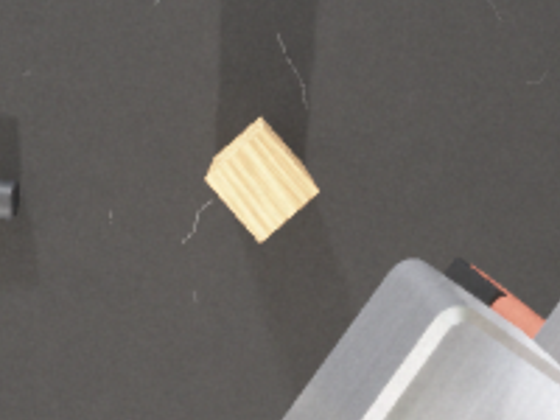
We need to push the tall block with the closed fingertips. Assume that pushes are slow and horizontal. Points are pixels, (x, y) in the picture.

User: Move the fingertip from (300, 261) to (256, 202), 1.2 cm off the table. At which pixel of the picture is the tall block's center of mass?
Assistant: (260, 172)

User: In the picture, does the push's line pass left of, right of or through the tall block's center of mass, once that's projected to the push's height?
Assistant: Left of it

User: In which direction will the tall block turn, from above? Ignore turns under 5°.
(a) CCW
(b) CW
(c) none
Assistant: b
